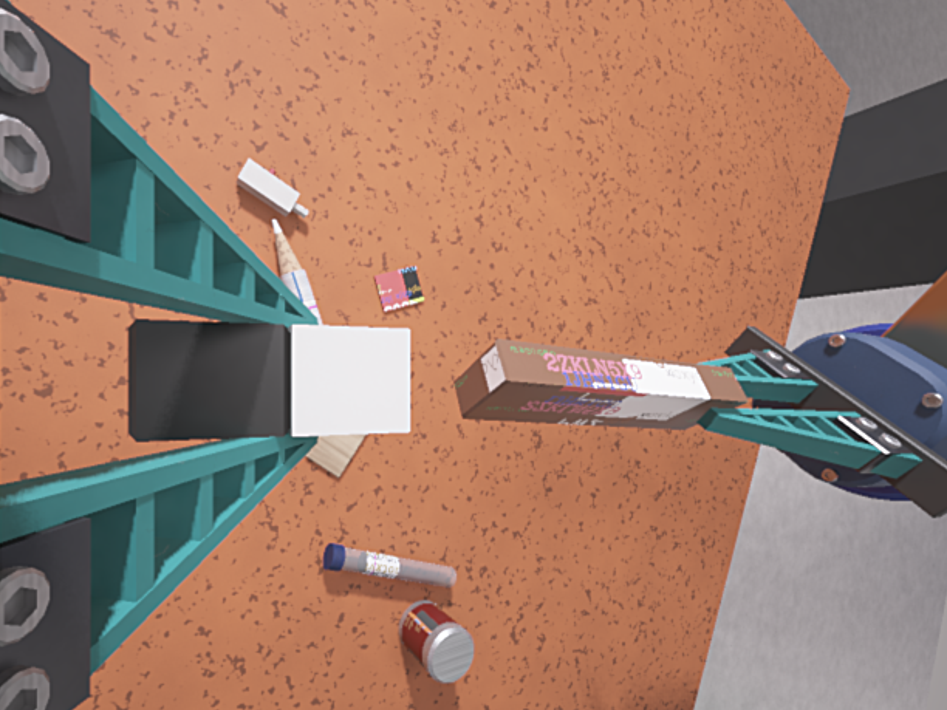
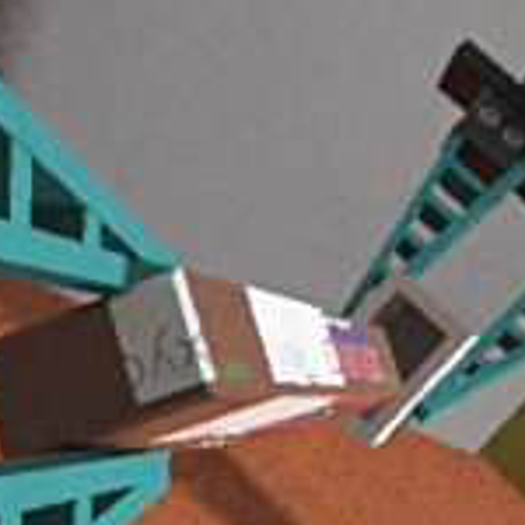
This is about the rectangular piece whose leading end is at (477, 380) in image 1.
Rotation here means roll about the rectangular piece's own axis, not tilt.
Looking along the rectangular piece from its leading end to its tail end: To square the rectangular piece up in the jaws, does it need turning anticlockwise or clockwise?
Anticlockwise

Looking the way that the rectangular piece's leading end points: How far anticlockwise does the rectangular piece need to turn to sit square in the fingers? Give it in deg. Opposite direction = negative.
-20

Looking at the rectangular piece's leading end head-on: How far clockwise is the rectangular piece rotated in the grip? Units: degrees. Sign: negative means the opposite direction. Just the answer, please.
20
